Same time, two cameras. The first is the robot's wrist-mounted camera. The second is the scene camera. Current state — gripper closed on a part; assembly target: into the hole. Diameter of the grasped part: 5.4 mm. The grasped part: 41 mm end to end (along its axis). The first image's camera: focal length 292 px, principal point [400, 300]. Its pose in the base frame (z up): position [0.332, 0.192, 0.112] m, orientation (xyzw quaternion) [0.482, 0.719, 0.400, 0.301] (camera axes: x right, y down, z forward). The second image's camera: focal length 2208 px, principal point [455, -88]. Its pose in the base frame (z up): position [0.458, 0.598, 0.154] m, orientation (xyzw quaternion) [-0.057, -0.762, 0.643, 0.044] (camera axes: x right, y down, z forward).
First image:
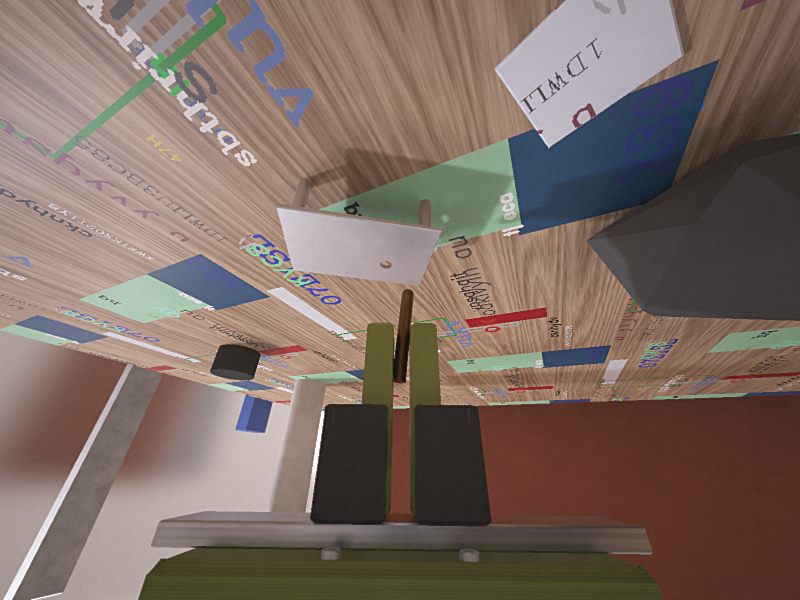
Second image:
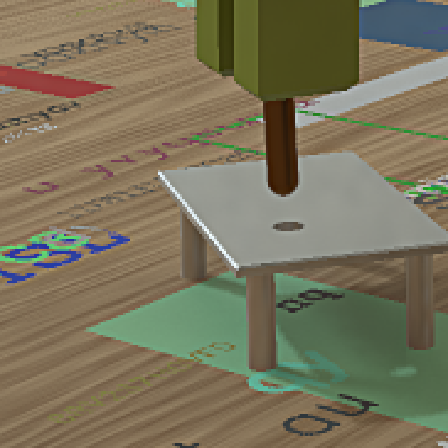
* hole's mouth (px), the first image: [386, 264]
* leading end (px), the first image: [408, 289]
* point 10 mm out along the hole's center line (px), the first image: [384, 283]
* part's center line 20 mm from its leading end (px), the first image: [404, 330]
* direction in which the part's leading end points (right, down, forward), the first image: [0.10, -0.87, 0.49]
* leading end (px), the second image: [283, 195]
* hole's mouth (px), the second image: [288, 226]
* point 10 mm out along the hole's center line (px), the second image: [287, 172]
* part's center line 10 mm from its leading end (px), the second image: [280, 138]
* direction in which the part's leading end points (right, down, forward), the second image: [0.04, 0.99, 0.13]
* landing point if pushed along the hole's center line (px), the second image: [284, 247]
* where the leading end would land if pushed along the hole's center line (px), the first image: [409, 272]
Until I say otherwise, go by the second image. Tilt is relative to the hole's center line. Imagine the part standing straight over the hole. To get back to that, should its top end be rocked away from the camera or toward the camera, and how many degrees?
Toward the camera, 3 degrees.
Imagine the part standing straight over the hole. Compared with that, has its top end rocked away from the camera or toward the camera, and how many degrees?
Away from the camera, 3 degrees.
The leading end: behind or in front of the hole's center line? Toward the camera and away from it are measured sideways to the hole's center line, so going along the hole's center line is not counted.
in front
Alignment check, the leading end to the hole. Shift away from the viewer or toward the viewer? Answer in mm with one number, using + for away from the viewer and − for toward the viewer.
12
